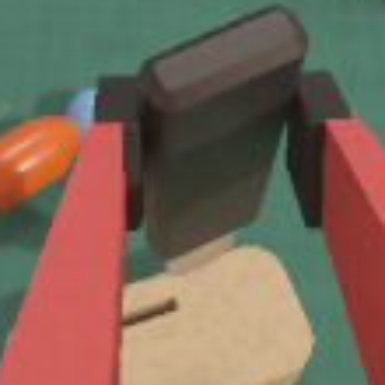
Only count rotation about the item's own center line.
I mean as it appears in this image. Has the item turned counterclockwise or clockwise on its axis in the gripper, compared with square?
Counterclockwise
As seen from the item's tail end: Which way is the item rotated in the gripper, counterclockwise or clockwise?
Counterclockwise
